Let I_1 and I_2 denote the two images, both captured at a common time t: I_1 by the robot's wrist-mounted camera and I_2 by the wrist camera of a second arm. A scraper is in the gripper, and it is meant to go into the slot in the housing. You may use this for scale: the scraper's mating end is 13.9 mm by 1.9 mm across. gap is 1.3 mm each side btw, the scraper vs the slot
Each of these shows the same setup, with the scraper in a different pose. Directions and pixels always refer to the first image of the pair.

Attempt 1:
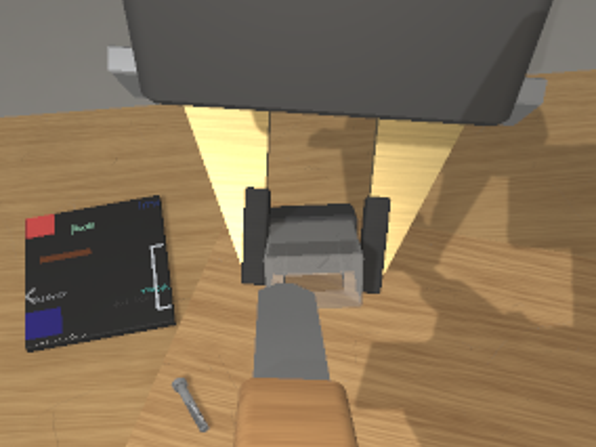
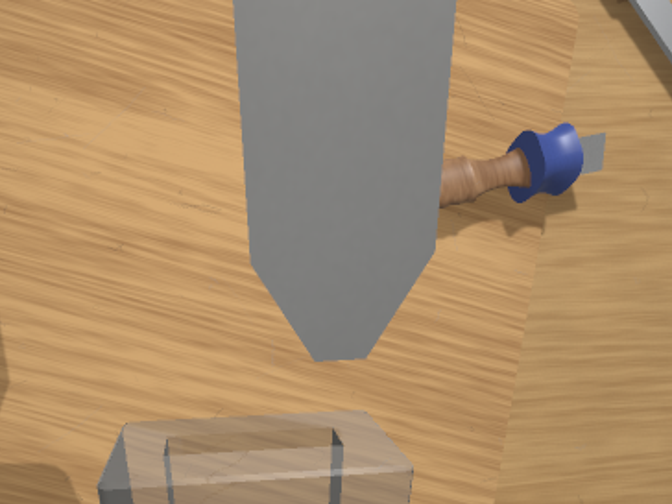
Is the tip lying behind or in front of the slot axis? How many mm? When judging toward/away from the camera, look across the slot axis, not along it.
In front, 2.2 mm

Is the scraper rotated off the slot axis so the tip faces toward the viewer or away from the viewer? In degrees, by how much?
0 degrees

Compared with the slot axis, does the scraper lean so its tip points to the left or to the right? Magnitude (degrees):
Left, 2 degrees

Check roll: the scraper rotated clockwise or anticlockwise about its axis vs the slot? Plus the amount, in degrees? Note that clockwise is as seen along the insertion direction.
Clockwise, 6 degrees

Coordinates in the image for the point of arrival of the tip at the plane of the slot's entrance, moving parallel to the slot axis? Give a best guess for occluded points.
(286, 274)

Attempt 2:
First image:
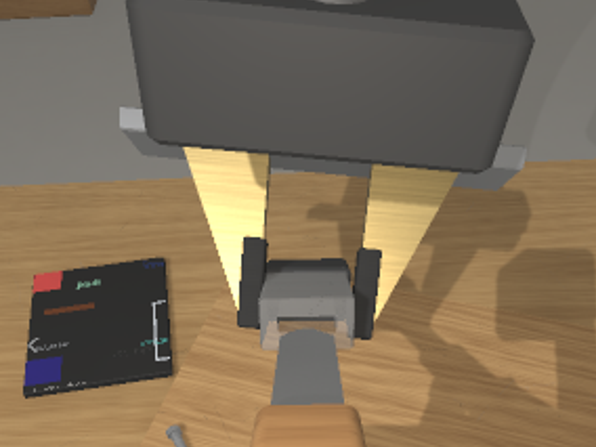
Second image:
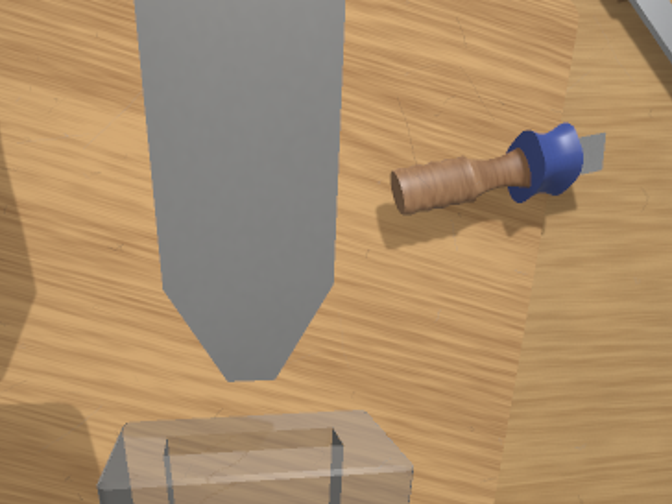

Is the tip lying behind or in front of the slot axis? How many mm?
0.0 mm

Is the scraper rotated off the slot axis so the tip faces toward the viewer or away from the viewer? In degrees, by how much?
0 degrees

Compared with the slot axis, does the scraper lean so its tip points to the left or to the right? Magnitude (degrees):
0 degrees

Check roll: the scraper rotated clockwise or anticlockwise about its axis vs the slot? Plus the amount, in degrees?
0 degrees

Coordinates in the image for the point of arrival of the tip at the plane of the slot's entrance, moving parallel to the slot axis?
(306, 324)

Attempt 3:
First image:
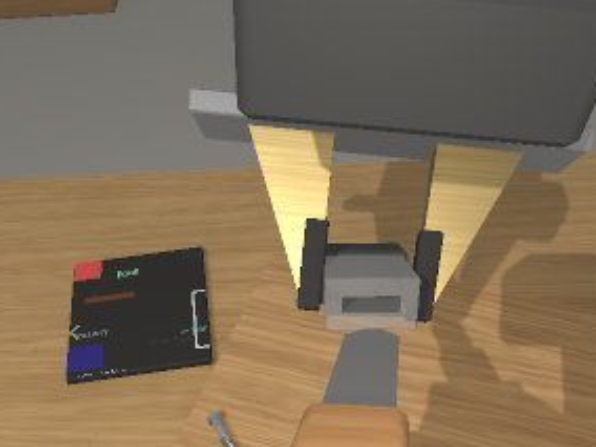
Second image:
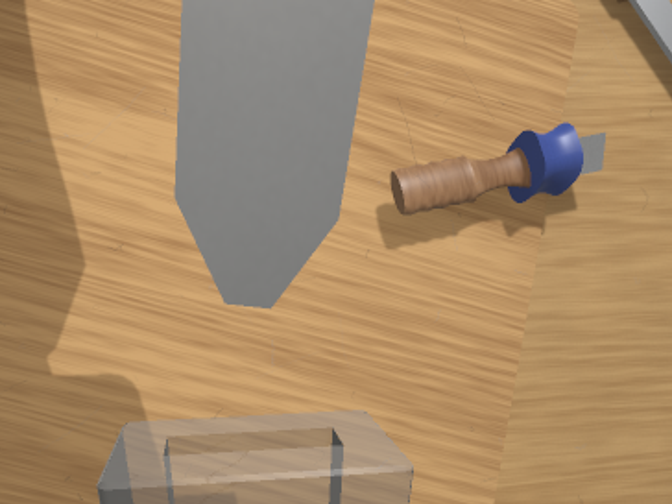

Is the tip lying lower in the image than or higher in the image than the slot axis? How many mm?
Lower, 4.0 mm

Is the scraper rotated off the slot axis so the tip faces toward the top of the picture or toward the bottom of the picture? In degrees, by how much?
0 degrees

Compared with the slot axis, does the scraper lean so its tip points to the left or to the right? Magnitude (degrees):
Right, 8 degrees

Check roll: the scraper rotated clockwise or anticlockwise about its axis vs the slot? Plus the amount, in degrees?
0 degrees

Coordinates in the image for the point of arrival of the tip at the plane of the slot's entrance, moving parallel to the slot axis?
(370, 318)

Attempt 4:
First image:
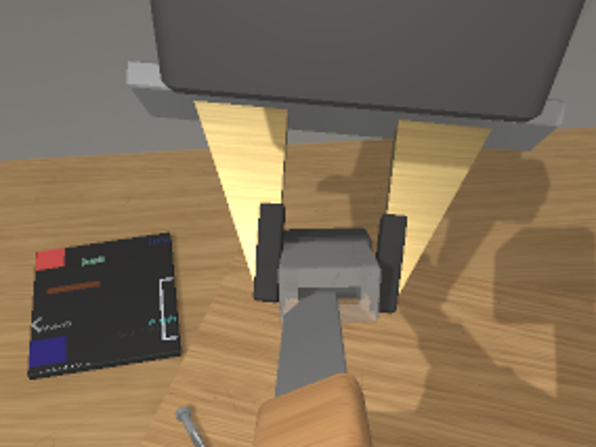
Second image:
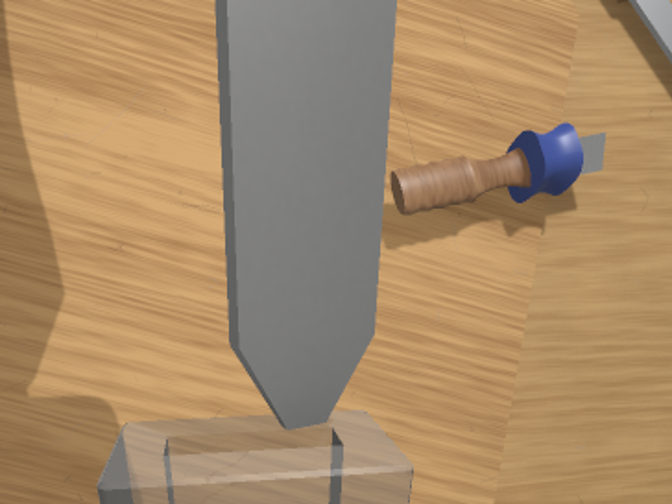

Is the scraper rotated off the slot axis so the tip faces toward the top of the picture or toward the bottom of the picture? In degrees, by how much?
Up, 3 degrees

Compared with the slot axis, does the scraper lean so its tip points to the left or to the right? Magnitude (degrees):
0 degrees

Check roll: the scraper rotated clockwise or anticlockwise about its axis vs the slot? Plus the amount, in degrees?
Anticlockwise, 22 degrees

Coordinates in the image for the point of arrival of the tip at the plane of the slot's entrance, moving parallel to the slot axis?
(310, 296)

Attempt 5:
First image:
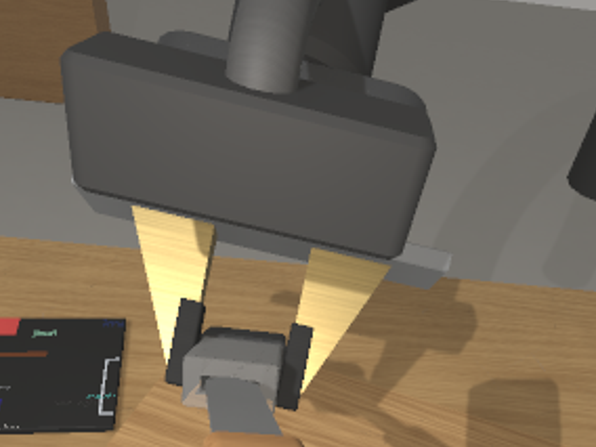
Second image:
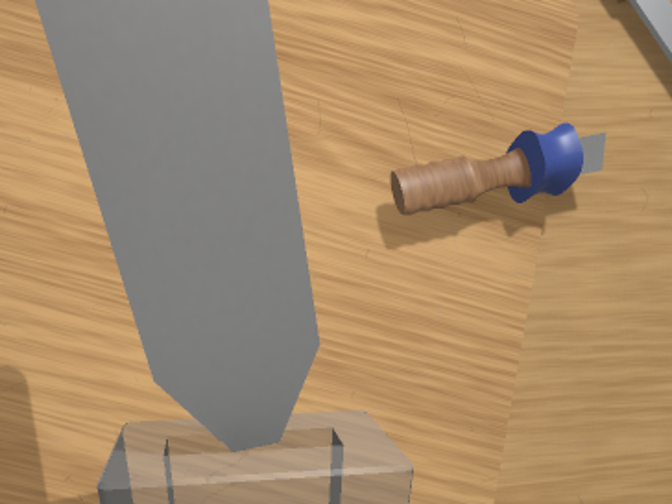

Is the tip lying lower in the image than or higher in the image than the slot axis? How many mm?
Higher, 2.3 mm

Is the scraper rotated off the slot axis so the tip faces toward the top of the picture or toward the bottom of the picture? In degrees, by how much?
Up, 1 degree

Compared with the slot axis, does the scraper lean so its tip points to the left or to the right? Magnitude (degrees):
Left, 10 degrees

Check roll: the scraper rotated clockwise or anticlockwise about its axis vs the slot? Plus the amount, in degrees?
Clockwise, 1 degree

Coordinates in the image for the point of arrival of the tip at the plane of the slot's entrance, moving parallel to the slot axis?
(229, 378)
